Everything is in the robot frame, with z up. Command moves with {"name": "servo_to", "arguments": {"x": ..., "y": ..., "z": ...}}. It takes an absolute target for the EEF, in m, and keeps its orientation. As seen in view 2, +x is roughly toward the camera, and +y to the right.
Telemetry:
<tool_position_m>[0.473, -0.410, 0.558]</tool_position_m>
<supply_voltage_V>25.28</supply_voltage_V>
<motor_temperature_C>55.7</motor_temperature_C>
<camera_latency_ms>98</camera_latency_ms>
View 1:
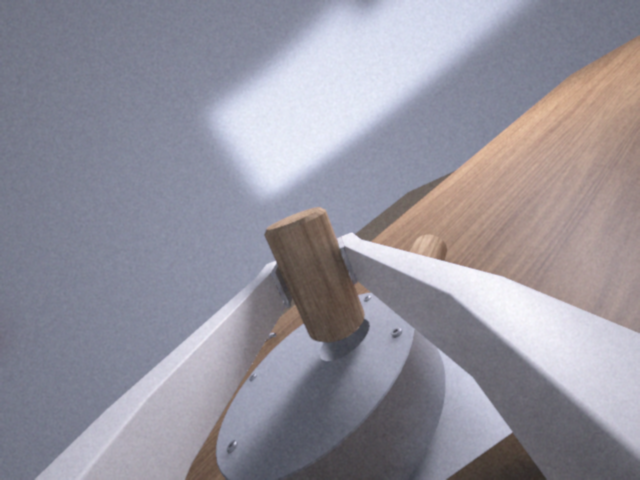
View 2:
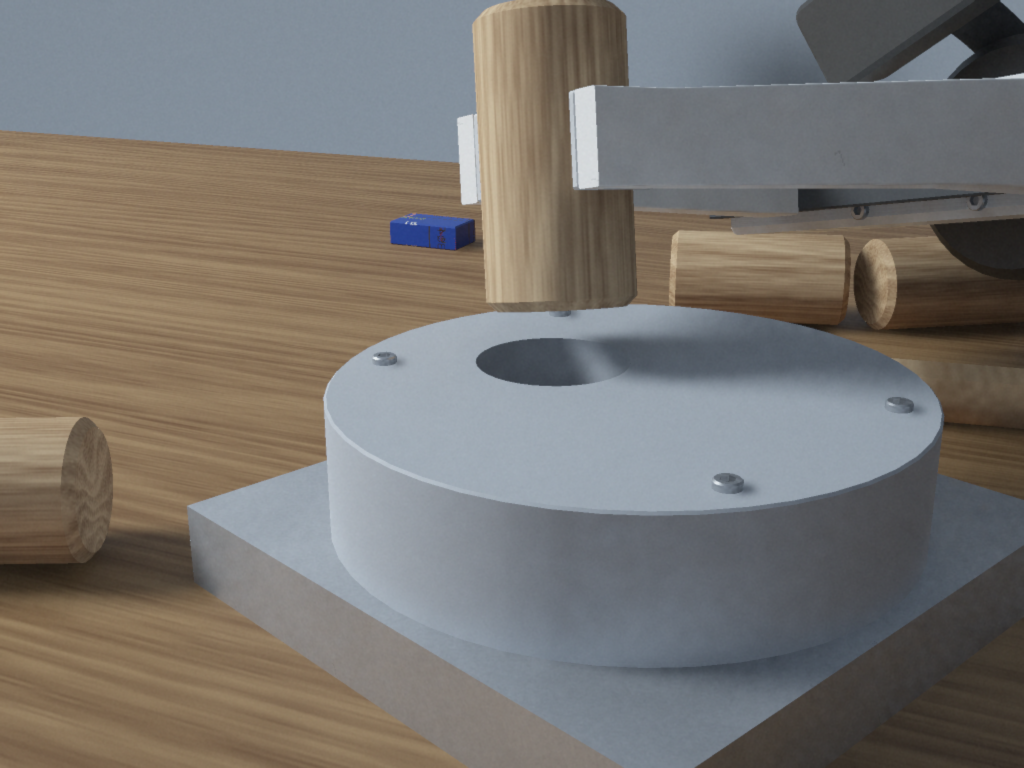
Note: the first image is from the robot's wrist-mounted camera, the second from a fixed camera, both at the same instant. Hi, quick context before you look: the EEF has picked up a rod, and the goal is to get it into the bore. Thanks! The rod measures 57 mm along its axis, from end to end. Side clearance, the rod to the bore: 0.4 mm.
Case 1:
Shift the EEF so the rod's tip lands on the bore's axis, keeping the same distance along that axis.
{"name": "servo_to", "arguments": {"x": 0.477, "y": -0.412, "z": 0.558}}

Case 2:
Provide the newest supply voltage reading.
25.28 V
